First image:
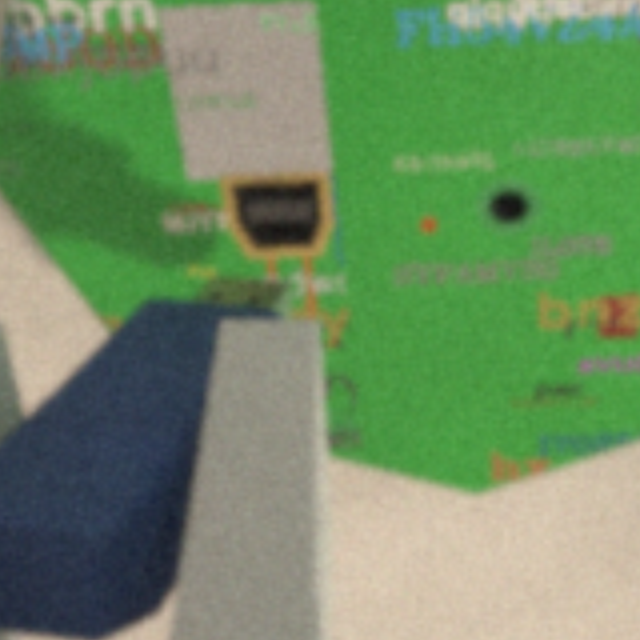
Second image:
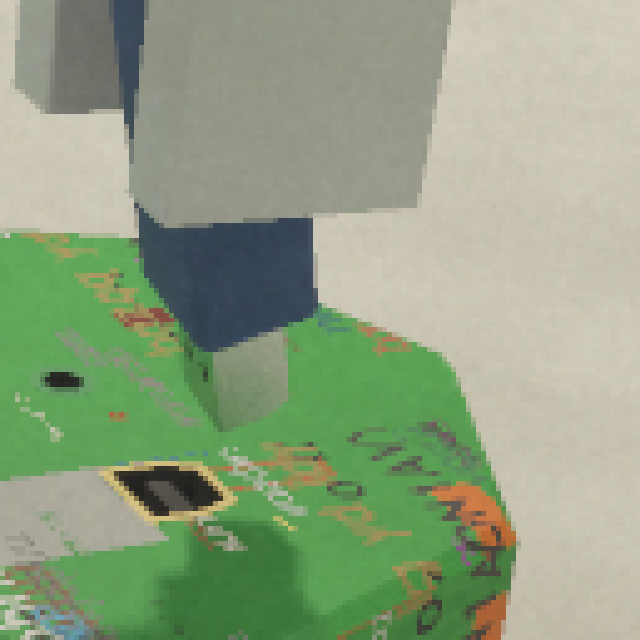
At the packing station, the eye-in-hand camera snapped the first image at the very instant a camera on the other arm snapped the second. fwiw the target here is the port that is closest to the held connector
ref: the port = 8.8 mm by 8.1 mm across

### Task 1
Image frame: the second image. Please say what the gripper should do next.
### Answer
Tilt the held connector's rear end 9° right and 17° farther from the camera, pivoting on its tip. Roll it 3° counterclockwise, as seen from its rear end. Move the held connector 5.1 mm left. Then slide it straight in.
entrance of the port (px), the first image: (279, 215)
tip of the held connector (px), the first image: (253, 312)
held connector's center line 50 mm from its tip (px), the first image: (45, 569)
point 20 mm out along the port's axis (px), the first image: (263, 340)
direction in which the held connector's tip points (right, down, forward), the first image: [0.19, -0.43, 0.89]
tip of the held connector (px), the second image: (239, 395)
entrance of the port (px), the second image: (171, 489)
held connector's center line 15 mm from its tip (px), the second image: (227, 266)
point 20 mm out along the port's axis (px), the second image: (194, 288)
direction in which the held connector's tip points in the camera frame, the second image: [0.07, 0.73, 0.68]
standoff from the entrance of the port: 10.0 mm
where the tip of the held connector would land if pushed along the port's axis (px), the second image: (227, 494)
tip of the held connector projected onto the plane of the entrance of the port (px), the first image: (262, 253)
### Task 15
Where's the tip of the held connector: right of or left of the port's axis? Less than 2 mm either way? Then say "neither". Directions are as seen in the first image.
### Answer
neither
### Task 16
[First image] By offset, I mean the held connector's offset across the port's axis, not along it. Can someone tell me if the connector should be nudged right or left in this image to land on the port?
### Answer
It should be nudged right.
